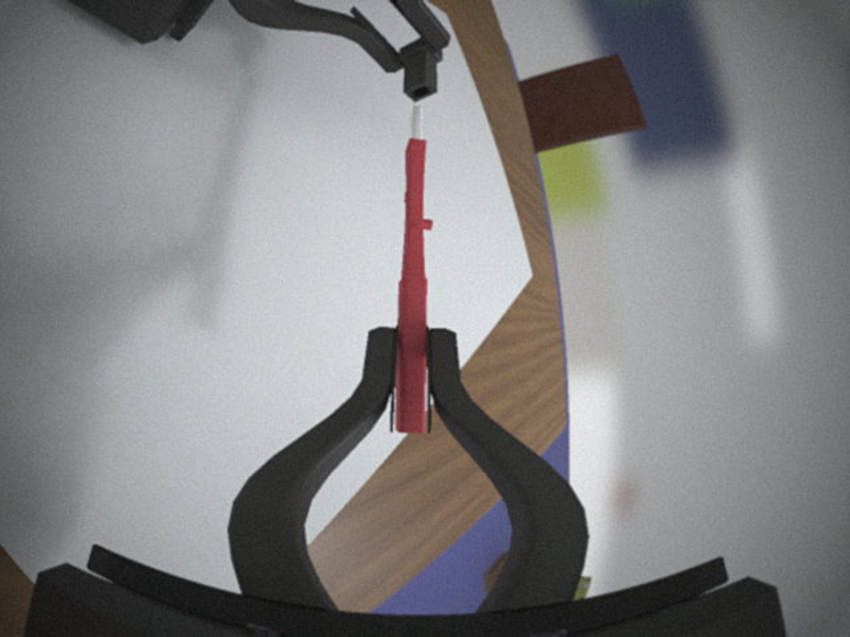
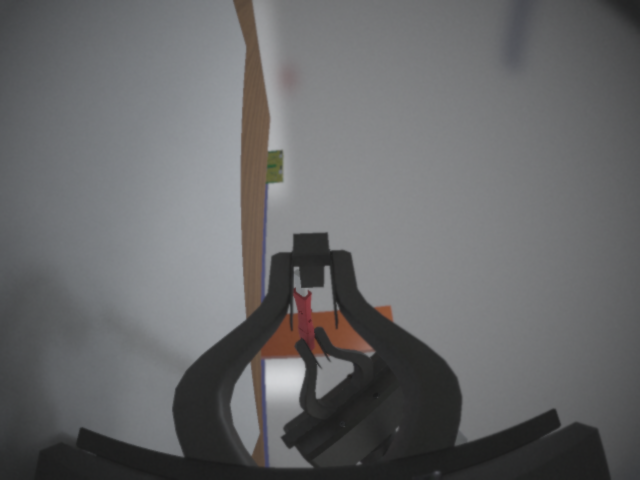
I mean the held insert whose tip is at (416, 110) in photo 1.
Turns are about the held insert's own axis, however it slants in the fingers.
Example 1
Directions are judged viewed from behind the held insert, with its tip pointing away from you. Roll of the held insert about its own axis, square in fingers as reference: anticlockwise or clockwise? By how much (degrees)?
12 degrees clockwise

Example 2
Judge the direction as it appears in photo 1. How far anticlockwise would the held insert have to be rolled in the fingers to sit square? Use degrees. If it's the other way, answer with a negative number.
+12

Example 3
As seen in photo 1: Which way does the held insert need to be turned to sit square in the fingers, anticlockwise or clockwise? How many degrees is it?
12 degrees anticlockwise
